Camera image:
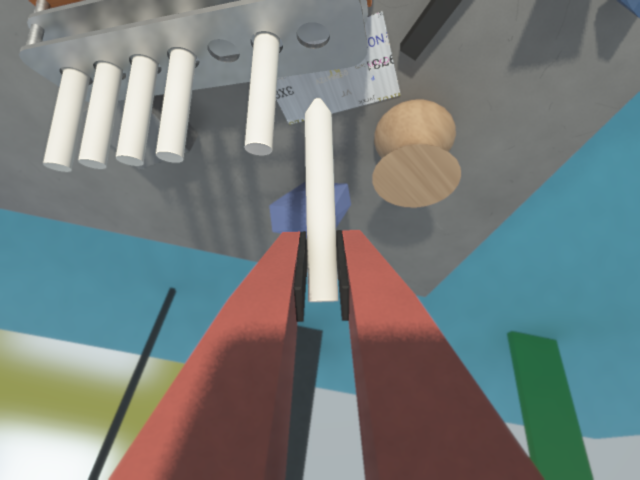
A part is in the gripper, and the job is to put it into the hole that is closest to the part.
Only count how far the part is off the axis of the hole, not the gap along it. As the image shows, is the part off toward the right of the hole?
Yes
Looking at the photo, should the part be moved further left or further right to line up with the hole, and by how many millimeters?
Further left, 3.0 mm
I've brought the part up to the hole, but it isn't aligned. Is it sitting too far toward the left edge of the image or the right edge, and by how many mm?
The right edge, 3.0 mm
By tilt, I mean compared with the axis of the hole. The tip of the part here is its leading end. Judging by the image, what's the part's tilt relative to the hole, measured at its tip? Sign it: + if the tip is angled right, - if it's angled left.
-3°
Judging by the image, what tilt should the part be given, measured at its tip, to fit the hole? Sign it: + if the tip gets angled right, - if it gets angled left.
3°
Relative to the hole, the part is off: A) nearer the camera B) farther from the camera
B
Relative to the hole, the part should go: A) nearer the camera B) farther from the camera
A
